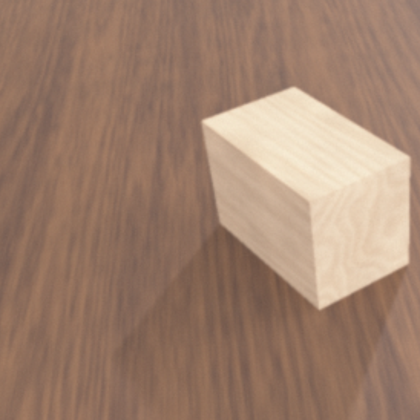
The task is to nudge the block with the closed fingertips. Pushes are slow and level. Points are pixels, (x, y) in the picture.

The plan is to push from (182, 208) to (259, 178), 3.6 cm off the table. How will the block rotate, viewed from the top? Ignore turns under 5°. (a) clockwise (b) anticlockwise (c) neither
a
